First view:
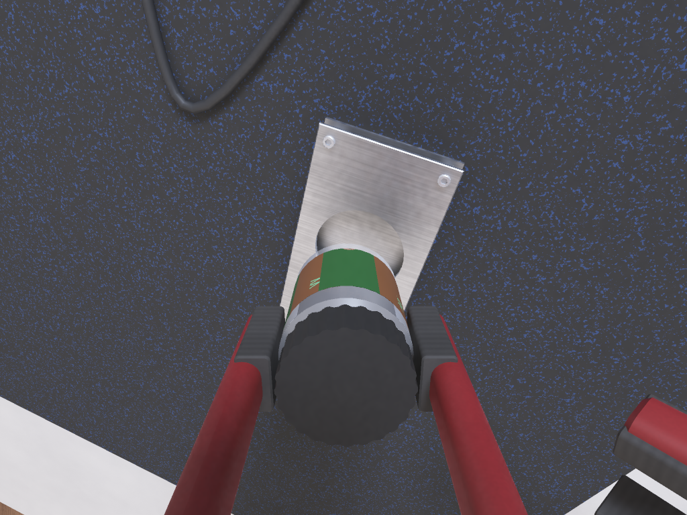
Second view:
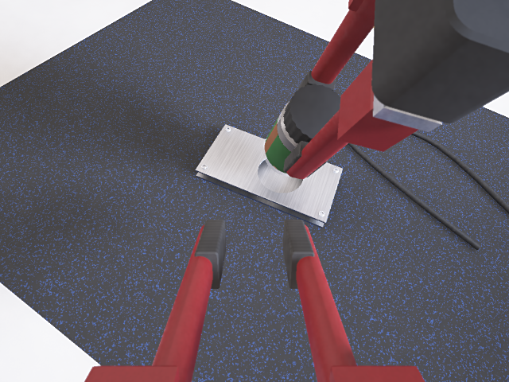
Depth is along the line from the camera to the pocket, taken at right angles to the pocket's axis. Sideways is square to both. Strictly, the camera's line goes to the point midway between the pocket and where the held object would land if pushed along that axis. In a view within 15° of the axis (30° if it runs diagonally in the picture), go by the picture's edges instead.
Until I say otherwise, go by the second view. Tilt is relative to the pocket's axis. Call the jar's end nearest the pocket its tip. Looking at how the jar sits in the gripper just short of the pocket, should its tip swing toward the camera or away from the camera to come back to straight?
Its tip should swing 13° toward the camera.

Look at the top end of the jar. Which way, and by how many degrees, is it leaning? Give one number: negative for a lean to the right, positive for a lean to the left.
-11°

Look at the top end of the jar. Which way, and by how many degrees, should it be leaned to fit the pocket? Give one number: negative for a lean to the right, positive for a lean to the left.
+11°

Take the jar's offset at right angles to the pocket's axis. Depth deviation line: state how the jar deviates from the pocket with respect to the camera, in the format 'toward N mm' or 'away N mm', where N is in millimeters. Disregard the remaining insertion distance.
toward 1.6 mm

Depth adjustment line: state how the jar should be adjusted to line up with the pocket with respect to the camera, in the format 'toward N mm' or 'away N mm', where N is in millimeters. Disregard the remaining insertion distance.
away 1.6 mm

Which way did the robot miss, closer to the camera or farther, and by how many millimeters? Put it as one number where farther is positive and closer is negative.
-1.6 mm
